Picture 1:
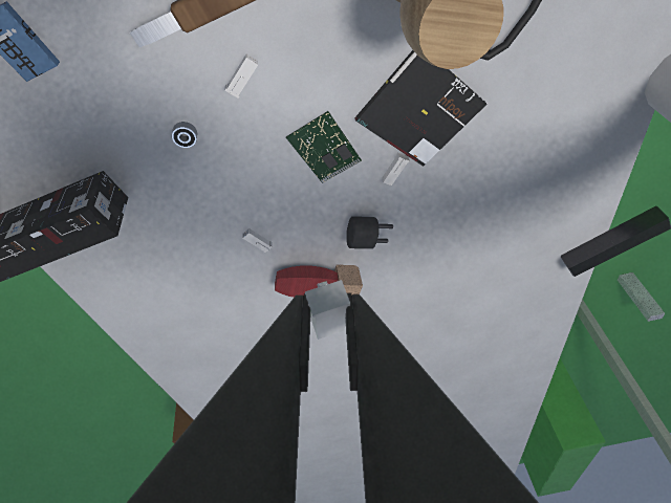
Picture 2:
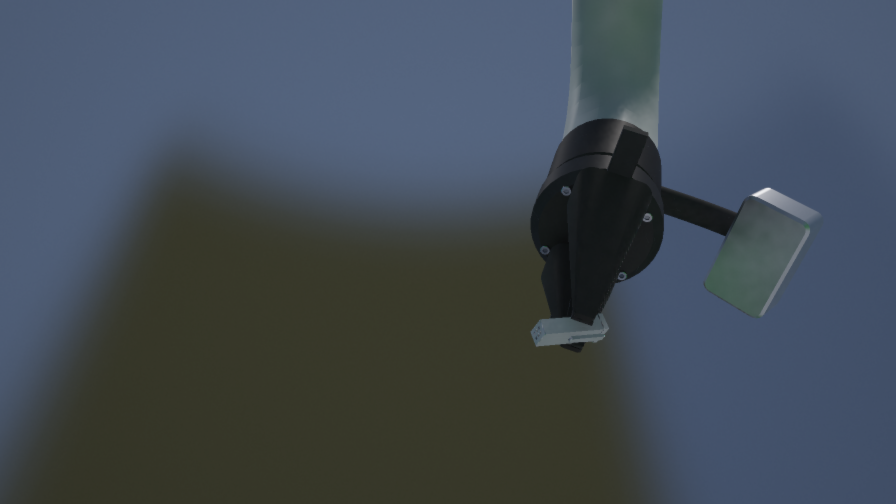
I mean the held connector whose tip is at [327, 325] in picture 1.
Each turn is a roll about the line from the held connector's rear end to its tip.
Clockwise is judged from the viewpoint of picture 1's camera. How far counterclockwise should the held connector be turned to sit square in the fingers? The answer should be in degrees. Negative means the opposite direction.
-18

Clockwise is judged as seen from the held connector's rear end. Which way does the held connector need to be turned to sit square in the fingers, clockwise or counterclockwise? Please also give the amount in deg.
clockwise, 18°

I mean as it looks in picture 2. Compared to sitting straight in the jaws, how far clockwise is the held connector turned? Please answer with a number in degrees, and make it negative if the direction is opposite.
18
